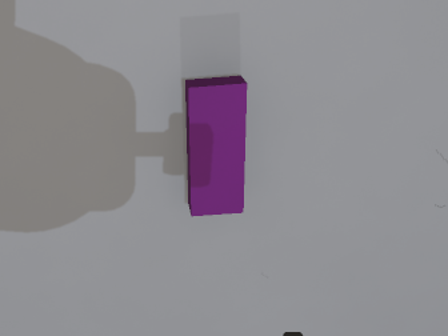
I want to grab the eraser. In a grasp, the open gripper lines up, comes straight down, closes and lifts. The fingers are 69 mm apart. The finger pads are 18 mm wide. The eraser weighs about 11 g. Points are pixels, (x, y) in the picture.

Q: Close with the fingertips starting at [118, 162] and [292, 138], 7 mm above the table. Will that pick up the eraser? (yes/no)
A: yes
